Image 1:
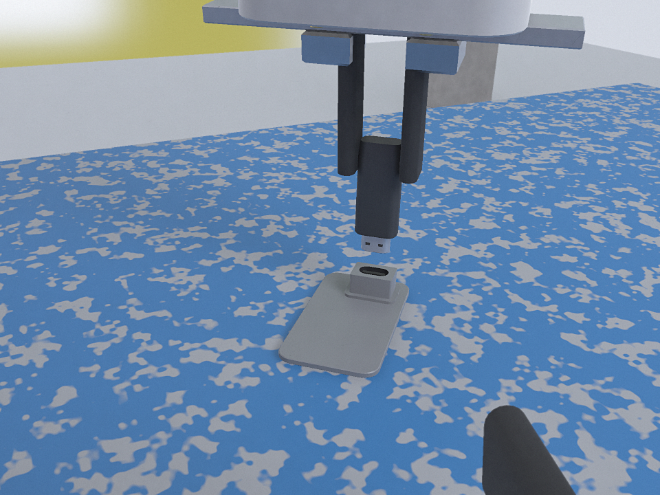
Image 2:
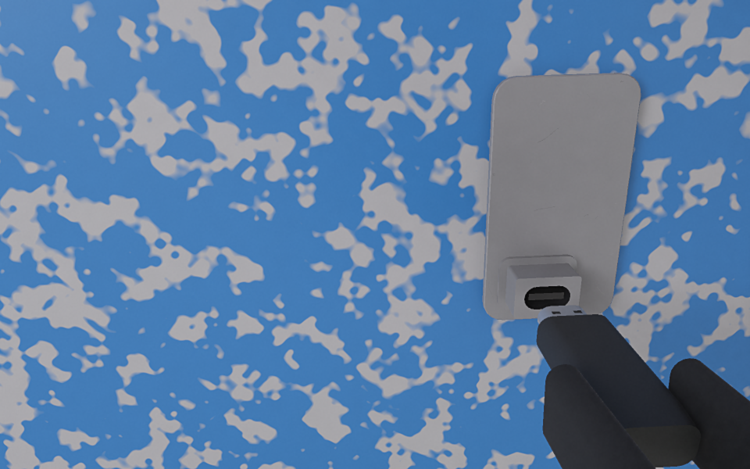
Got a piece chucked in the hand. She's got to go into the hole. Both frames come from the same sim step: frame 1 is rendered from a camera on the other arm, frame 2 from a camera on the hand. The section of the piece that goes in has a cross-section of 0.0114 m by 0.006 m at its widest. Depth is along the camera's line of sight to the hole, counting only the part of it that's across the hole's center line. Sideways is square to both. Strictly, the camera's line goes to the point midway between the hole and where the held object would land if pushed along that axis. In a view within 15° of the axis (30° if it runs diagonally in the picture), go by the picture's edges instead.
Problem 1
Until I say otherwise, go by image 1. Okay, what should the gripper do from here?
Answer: It's lined up and straight, so push it straight in.
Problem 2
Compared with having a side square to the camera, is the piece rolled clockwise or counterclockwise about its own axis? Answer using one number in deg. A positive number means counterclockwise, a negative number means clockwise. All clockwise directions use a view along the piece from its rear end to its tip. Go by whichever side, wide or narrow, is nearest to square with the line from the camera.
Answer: -11
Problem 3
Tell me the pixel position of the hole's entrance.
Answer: (373, 271)
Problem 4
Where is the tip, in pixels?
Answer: (375, 249)
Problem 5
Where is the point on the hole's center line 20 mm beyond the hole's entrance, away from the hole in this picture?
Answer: (376, 225)
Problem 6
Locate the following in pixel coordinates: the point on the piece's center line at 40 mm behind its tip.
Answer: (381, 151)
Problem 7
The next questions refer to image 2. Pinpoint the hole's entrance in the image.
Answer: (547, 297)
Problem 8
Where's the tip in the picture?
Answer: (560, 316)
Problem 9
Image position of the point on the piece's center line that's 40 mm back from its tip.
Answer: (641, 429)
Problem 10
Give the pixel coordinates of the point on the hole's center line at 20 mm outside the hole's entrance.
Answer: (577, 338)
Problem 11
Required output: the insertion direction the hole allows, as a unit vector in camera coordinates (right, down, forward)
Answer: [-0.05, -0.35, 0.93]
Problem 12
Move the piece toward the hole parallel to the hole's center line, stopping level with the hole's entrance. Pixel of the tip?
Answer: (547, 297)
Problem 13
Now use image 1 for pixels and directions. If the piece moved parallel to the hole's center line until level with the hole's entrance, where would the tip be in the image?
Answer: (374, 271)
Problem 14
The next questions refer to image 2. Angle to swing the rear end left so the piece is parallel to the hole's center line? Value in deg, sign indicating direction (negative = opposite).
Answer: 0
